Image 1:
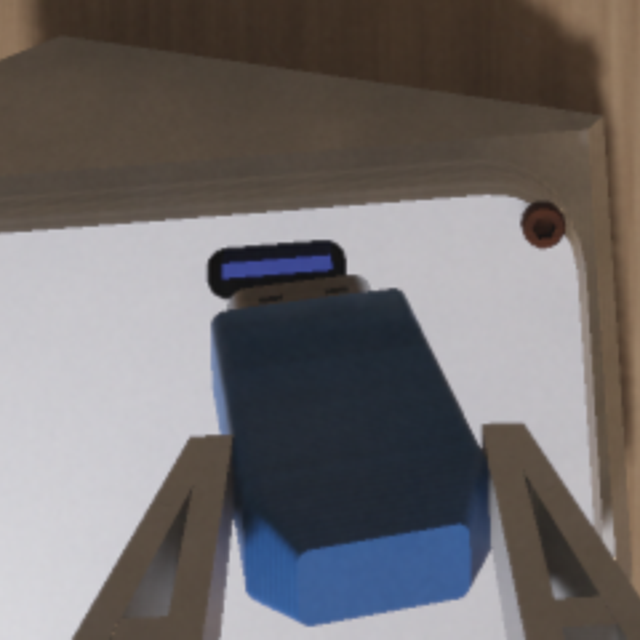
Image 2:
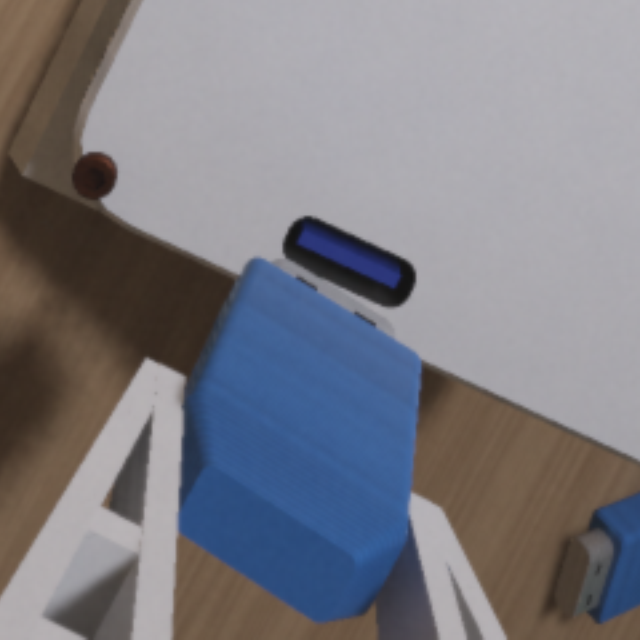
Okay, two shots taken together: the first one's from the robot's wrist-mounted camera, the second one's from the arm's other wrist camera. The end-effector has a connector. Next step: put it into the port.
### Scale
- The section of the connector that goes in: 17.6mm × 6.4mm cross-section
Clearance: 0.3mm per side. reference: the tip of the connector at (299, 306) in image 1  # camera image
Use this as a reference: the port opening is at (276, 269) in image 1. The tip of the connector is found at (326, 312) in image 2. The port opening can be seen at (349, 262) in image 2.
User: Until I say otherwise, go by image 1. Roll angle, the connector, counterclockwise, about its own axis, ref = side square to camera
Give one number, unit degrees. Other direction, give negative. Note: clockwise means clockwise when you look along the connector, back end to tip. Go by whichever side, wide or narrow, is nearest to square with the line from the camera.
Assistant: -16
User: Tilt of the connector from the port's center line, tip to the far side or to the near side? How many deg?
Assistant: Far side, 1°
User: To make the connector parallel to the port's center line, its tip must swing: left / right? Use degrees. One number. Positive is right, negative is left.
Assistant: 11
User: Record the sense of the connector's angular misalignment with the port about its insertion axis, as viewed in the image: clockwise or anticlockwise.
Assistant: clockwise
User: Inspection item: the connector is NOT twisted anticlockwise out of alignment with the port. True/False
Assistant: True
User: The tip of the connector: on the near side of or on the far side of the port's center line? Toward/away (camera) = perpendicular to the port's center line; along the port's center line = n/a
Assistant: Near side
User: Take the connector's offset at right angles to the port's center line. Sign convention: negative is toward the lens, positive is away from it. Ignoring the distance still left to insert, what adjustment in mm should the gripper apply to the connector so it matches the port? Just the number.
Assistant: 2.0
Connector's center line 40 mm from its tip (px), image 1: (370, 527)
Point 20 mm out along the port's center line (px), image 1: (268, 354)
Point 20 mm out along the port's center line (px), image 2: (362, 345)
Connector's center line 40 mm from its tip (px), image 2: (276, 502)
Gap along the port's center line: 12.8 mm
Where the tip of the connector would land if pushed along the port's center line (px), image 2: (320, 261)
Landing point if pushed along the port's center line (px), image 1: (302, 256)
